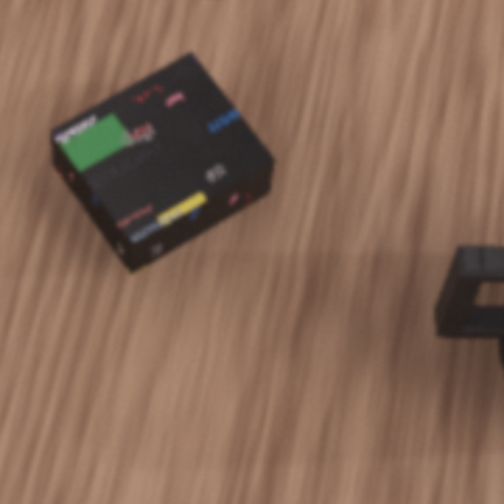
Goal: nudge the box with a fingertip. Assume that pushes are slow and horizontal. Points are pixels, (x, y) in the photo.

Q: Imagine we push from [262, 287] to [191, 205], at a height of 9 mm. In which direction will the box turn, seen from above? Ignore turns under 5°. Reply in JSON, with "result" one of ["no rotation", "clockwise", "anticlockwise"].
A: {"result": "no rotation"}
